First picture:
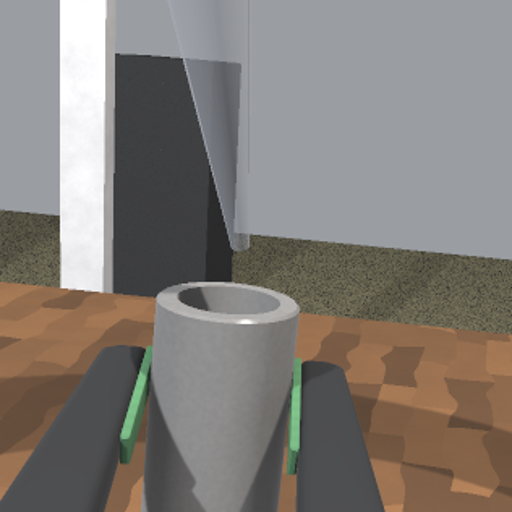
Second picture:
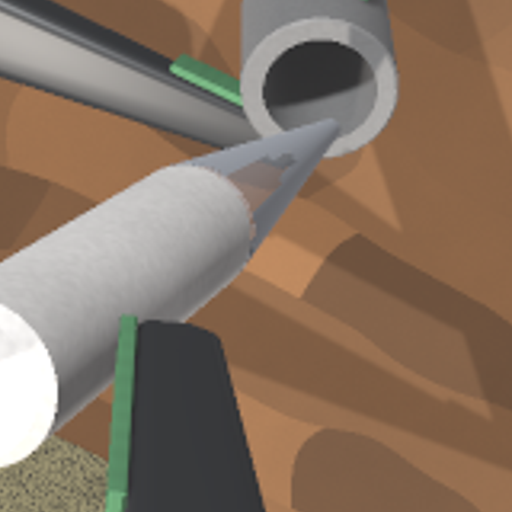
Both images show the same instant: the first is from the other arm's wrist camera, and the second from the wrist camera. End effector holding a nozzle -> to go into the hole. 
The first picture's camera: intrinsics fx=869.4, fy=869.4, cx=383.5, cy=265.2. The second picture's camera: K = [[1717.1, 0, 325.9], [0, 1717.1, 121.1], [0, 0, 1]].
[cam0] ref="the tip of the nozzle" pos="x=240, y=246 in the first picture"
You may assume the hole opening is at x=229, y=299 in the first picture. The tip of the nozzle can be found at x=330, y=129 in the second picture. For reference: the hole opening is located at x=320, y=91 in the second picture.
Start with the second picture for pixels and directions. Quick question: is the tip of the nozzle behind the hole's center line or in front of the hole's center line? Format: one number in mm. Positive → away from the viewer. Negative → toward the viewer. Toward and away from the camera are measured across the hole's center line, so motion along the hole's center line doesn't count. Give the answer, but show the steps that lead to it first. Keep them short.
The second picture: leading end at x=330, y=129, hole at x=320, y=91
The first picture: leading end at x=240, y=246, hole at x=229, y=299
Let g be the gap along the axis, d the offset away from the second picture's camera, and s the offset to the right in the second picture
s ≈ 0.9 mm
In the second picture it looks 4.4 mm out along the axis: 0.46 g + 0.89 d = 4.4
In the first picture it looks 7.3 mm out along the axis: 0.96 g + 0.1 d + 0.25 s = 7.3
Solving: g = 7.2 mm, d = 1.2 mm
=> 1.2
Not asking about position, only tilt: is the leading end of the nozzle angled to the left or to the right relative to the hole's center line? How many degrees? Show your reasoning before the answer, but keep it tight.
Leading end at x=330, y=129
50 mm back along its center line: x=183, y=233
If it were straight, that would be at x=350, y=394
The difference has a component of 153.2 px to the left
At about 11.13 px/mm, that's 153.2 / 11.13 = 13.8 mm
Its tail end leans asin(13.8 / 50) = 16° that way, so its leading end points to the right
=> 16° right
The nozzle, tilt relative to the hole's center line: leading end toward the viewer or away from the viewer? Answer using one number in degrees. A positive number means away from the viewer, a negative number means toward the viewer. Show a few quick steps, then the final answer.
Leading end at x=330, y=129
50 mm back along its center line: x=183, y=233
If it were straight, that would be at x=350, y=394
The difference has a component of 143.0 px toward the viewer
At about 9.18 px/mm, that's 143.0 / 9.18 = 15.6 mm
Its tail end leans asin(15.6 / 50) = 18° that way, so its leading end points away from the viewer
=> 18
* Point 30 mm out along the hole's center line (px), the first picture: x=250, y=73
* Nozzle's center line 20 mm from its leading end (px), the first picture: x=223, y=110
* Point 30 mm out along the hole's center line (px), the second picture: x=328, y=224
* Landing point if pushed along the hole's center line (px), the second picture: x=328, y=100
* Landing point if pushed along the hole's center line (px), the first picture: x=235, y=297
